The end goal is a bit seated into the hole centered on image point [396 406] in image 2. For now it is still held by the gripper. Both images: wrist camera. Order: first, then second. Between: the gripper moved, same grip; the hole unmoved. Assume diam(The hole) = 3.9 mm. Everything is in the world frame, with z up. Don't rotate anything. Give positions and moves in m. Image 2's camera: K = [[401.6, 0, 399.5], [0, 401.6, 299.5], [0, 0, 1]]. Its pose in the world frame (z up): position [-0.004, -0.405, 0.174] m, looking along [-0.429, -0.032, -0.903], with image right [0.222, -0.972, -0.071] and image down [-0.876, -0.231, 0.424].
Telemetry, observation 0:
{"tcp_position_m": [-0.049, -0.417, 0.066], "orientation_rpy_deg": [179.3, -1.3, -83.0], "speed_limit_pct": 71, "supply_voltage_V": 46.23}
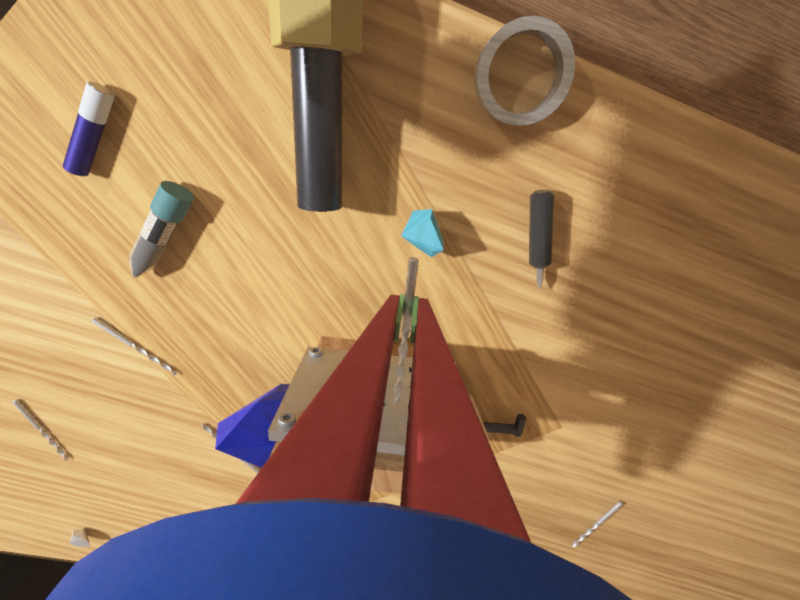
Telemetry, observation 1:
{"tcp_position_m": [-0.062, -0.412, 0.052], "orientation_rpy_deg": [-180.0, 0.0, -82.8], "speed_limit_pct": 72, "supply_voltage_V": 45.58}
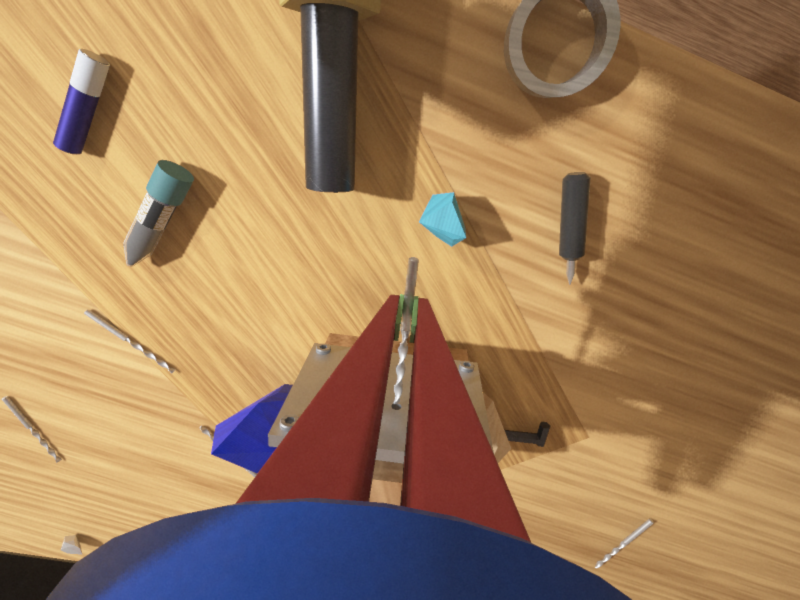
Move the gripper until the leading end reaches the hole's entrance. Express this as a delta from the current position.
[-0.002, 0.000, 0.000]
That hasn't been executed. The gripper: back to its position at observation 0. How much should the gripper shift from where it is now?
[0.013, -0.005, 0.014]
